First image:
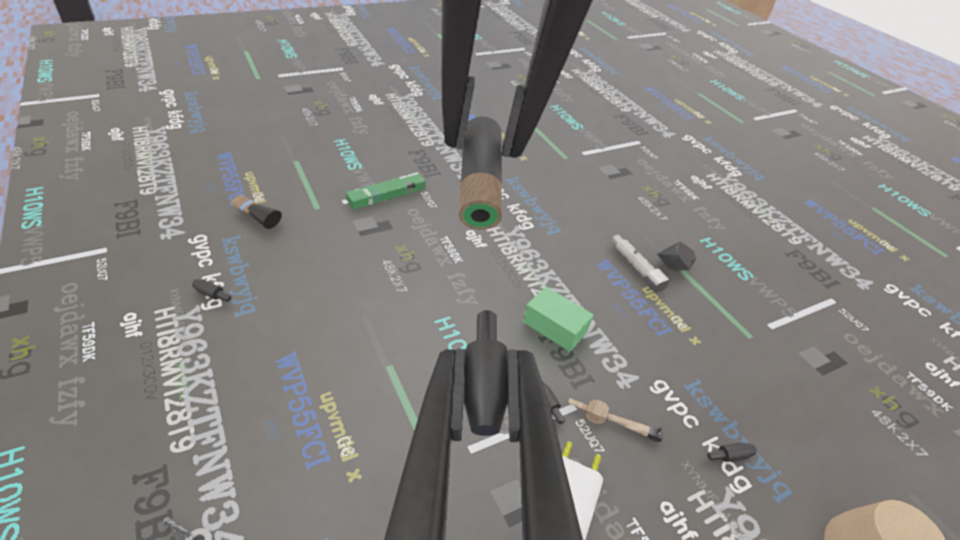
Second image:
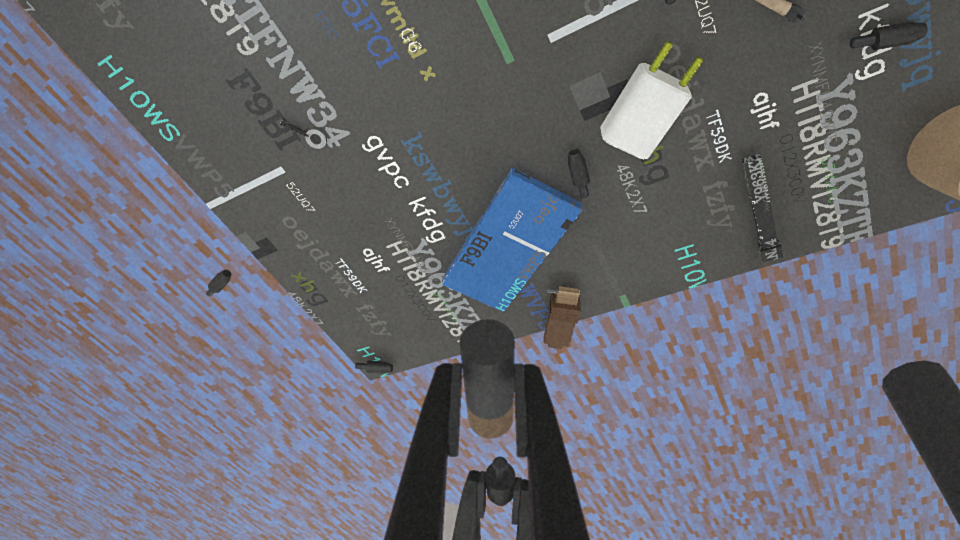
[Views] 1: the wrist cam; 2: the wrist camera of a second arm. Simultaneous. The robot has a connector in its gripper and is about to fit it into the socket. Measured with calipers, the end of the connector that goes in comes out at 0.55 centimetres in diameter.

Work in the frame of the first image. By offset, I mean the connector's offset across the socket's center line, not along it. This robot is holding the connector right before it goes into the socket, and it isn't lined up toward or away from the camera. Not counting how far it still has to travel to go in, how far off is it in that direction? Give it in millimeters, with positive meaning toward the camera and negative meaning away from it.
-0.8 mm
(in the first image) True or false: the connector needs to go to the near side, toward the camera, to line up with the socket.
True
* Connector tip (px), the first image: [486, 313]
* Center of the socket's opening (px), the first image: [480, 215]
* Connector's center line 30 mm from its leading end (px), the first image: [485, 419]
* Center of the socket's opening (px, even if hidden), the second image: [490, 416]
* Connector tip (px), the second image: [500, 463]
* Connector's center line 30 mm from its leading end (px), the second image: [500, 494]
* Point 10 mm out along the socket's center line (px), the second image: [491, 431]
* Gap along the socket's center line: 35.4 mm
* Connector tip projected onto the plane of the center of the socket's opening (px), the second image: [499, 415]
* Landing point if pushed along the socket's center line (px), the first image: [488, 217]
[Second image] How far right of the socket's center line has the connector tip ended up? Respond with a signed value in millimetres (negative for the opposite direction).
2.5
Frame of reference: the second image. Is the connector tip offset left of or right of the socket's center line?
Right
